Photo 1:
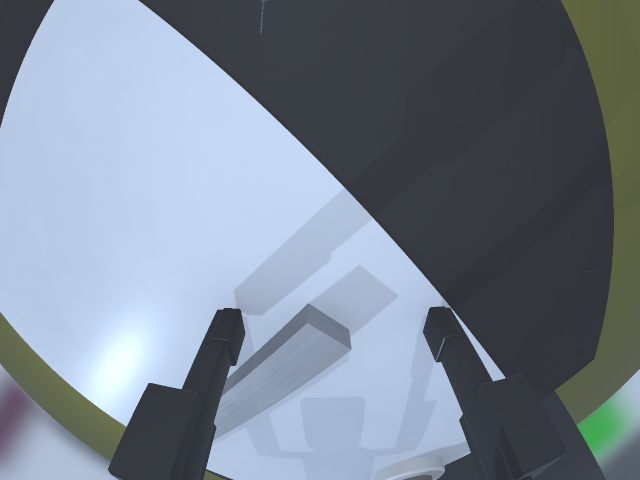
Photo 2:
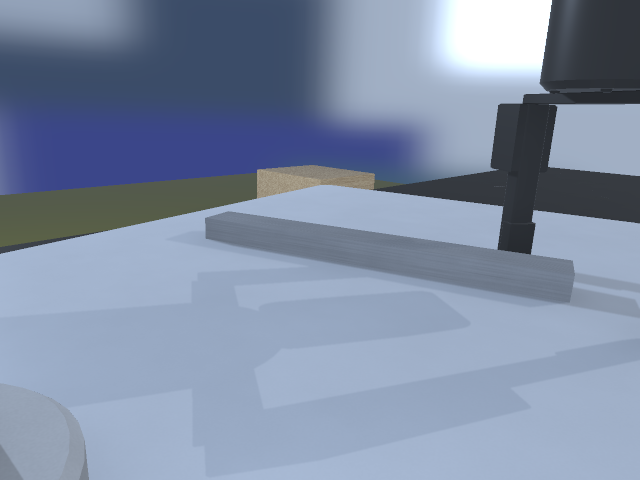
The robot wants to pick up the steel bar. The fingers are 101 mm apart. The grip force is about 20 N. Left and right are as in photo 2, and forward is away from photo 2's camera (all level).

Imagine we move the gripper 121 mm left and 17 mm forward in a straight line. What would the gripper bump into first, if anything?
The steel bar
